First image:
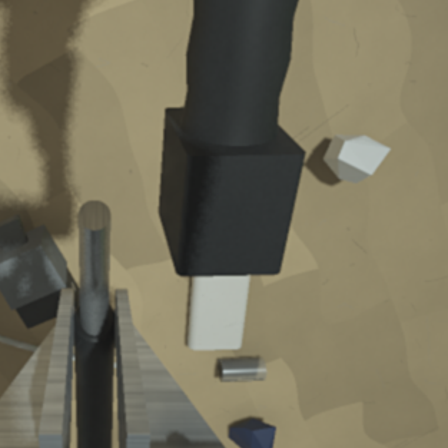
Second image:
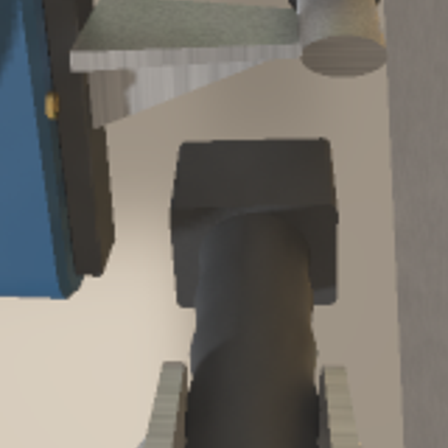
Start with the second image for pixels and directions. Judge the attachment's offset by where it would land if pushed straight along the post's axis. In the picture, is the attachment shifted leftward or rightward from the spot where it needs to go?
It's shifted leftward.

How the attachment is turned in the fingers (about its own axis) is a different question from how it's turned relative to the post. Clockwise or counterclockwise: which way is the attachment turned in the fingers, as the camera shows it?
counterclockwise

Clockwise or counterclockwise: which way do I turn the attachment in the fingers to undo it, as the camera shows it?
clockwise

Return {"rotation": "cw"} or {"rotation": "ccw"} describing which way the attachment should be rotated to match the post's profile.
{"rotation": "cw"}

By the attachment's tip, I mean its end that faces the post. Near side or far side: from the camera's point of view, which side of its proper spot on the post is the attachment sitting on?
Far side

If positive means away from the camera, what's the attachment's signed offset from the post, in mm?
+21.1 mm

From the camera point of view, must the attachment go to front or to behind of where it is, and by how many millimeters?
To front, 21.1 mm
